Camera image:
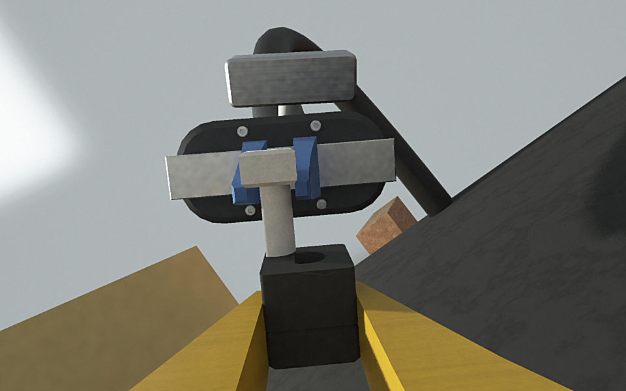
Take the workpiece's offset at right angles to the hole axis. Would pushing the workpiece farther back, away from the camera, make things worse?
Yes

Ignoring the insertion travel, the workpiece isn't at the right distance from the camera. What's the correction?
Bring it closer to the camera.

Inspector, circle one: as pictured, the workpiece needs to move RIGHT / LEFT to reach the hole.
Right
